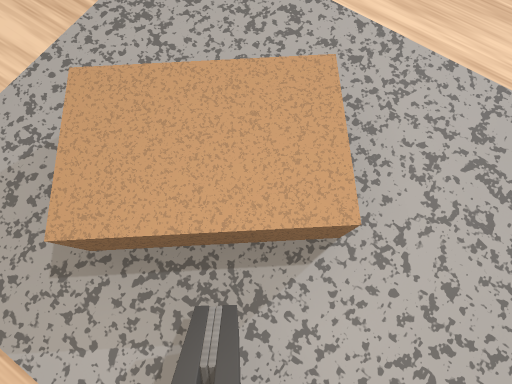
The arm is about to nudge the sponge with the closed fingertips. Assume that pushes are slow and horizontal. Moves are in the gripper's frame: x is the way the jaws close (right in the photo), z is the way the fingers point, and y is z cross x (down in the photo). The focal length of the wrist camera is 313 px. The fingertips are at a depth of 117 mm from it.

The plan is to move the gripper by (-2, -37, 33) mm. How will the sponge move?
It slides along with almost no turn.
